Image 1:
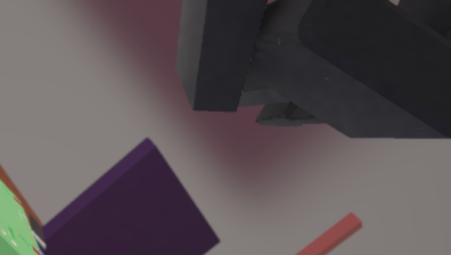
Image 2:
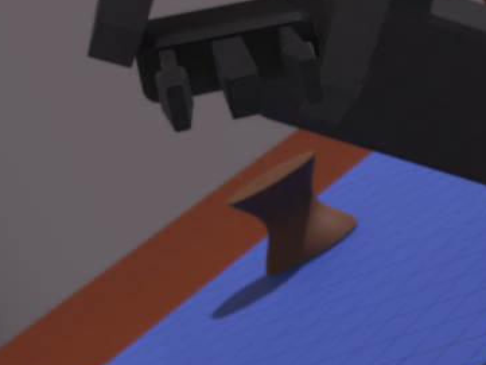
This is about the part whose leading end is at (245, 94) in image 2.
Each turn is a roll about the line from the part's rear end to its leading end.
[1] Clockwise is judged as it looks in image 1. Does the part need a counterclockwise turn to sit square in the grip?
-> yes

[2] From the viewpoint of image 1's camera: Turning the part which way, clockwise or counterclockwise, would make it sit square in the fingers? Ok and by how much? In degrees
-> 27° counterclockwise

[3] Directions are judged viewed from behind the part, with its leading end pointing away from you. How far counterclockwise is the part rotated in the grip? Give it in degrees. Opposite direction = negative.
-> -27

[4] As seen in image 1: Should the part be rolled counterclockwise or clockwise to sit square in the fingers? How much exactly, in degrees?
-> 27° counterclockwise
